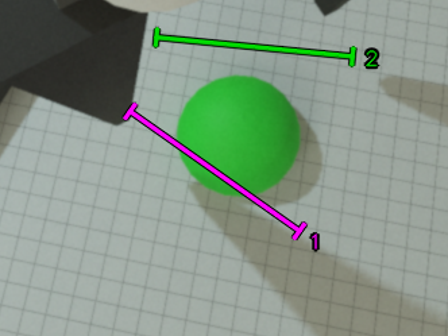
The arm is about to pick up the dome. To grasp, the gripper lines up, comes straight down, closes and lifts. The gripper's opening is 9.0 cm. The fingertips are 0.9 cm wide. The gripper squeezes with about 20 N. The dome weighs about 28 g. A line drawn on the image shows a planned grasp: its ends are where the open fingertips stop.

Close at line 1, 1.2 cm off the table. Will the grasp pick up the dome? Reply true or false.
false
